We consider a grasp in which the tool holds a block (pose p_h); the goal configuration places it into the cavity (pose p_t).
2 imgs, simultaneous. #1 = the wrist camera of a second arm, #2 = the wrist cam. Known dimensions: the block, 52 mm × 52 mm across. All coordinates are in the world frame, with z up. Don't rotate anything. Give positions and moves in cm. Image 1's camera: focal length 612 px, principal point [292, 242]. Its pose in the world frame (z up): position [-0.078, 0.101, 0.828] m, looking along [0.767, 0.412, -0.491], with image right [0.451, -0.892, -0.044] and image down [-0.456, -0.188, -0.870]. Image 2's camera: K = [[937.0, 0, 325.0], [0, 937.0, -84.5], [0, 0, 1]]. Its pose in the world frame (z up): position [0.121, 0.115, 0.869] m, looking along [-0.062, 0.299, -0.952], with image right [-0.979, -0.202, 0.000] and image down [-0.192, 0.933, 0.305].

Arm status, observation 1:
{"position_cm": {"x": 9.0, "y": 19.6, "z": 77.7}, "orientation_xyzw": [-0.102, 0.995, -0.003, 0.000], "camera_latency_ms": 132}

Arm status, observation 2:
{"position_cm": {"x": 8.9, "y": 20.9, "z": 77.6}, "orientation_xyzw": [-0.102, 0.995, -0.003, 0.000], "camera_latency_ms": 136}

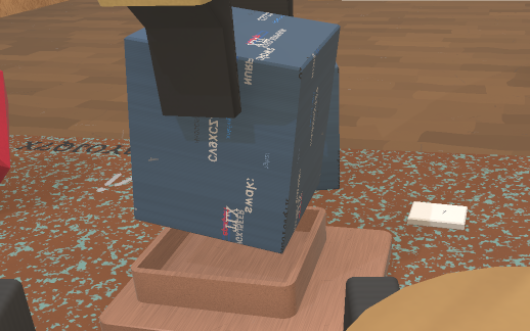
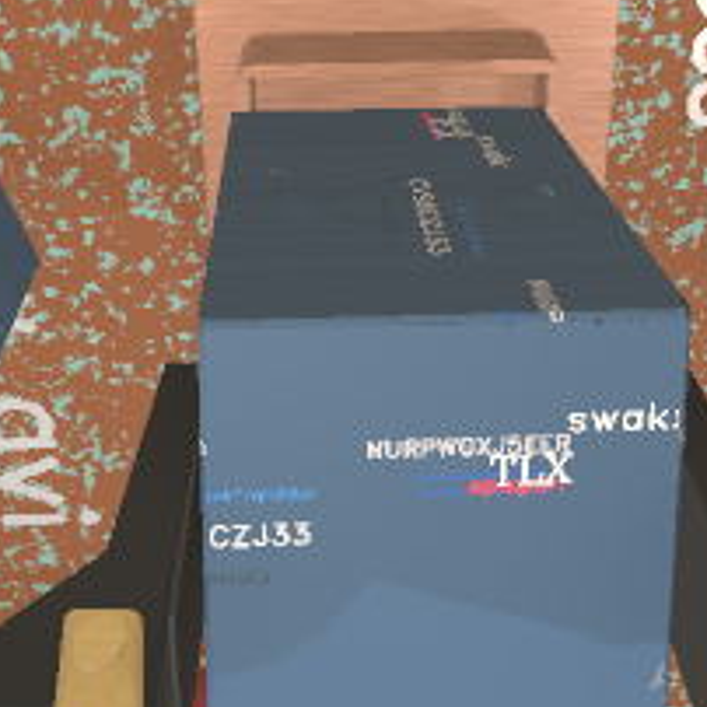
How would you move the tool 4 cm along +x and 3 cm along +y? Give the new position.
{"x": 12.9, "y": 23.9, "z": 77.6}
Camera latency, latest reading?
136 ms
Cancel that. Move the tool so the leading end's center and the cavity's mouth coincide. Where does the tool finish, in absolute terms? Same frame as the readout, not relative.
{"x": 8.6, "y": 20.8, "z": 76.3}
